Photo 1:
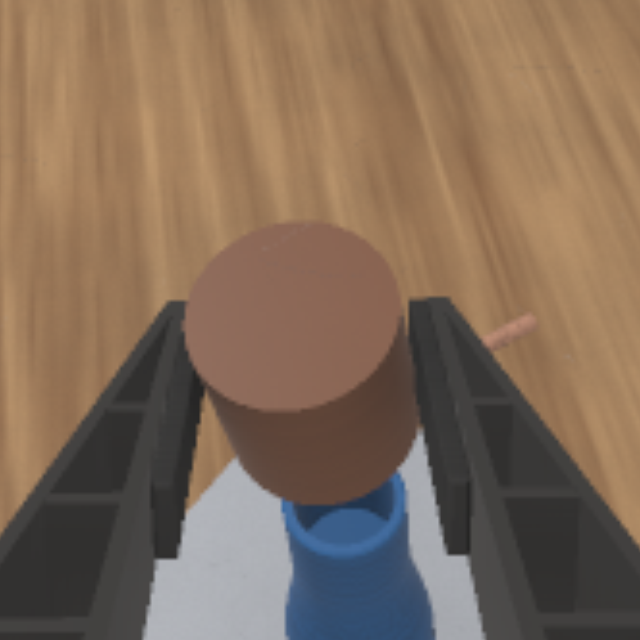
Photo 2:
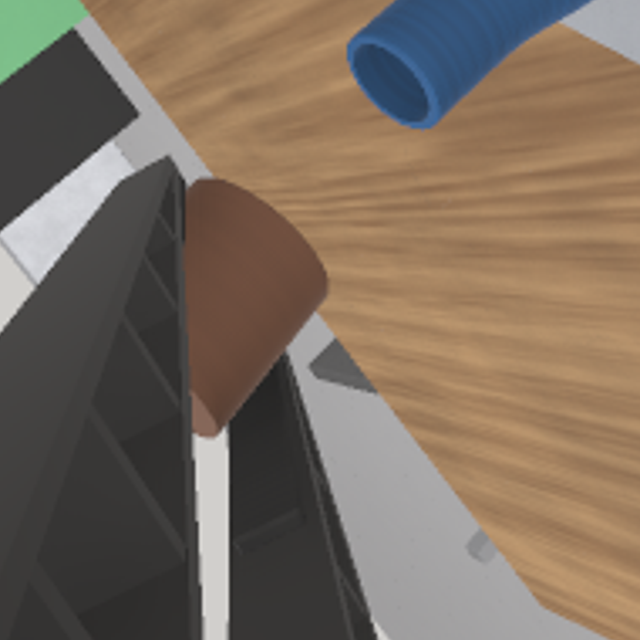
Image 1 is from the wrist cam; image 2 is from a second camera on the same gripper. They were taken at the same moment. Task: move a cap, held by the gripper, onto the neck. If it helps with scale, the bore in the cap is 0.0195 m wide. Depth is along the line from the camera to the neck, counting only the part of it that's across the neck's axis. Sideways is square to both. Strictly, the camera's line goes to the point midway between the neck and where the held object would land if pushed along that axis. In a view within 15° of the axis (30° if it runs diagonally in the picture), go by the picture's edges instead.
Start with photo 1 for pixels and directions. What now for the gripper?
Swing the cap's back end 4.9 degrees right and 5.4 degrees away from the camera, pivoting on its leading end. Shift the cap 1.2 mm right and 8.6 mm away from the camera. Then push it straight on.
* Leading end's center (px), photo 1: (324, 413)
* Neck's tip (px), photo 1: (343, 497)
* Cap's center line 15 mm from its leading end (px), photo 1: (304, 353)
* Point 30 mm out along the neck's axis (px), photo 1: (329, 381)
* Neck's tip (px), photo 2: (390, 83)
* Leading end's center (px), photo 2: (258, 239)
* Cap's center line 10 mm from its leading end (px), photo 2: (214, 292)
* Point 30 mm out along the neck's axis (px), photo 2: (256, 205)
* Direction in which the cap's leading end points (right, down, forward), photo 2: [0.63, -0.66, 0.41]
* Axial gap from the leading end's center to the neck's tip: 35.7 mm
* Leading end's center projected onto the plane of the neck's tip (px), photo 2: (425, 84)
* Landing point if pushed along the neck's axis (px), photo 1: (342, 551)
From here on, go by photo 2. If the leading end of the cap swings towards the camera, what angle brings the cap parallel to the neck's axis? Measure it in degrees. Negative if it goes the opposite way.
3.7
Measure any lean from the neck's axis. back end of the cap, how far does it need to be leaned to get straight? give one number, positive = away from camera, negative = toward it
+3.7°
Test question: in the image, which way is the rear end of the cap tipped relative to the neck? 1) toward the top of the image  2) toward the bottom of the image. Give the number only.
2
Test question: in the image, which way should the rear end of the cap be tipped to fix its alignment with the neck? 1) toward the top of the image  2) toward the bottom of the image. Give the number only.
1
